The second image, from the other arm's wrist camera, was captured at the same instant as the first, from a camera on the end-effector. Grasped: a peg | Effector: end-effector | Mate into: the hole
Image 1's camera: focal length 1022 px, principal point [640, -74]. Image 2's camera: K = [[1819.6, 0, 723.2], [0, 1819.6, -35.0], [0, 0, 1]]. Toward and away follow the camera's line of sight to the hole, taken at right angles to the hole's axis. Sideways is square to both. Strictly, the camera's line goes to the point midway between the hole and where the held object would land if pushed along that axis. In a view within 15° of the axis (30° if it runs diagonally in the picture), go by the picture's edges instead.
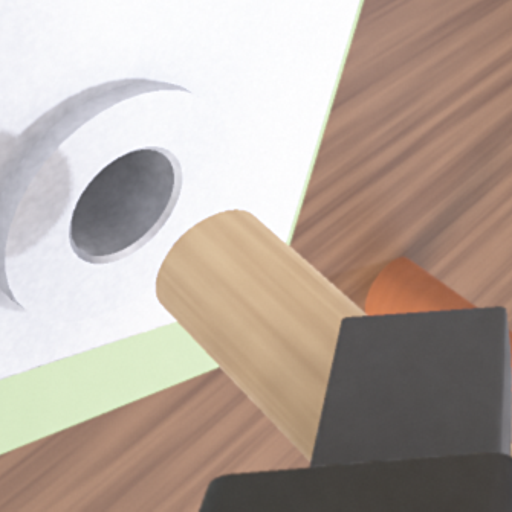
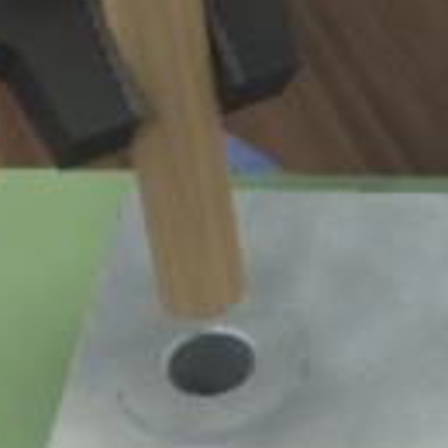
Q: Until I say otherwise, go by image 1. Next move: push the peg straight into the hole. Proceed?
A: No. Swing the peg's back end 7.7° toward the top of the picture and 2.9° further from the camera, pivoting on its tip. Then slide it straight in.
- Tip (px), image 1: [205, 255]
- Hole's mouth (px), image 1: [128, 204]
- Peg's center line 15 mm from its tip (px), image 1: [291, 338]
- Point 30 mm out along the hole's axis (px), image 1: [327, 332]
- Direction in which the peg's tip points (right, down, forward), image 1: [-0.77, -0.37, 0.51]
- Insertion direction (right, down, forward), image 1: [-0.86, -0.30, 0.42]
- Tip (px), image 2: [204, 297]
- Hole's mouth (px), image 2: [210, 360]
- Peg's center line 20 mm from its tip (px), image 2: [183, 180]
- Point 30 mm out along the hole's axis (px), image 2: [195, 205]
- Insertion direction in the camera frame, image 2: [-0.09, 0.83, 0.56]
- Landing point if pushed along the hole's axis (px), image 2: [210, 360]
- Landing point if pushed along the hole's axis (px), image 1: [128, 205]

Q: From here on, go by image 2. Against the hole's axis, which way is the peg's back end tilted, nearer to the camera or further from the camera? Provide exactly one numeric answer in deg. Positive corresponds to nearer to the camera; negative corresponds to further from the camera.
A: -7.6

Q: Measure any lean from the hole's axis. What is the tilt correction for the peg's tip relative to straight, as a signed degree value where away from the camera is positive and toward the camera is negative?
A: +7.6°
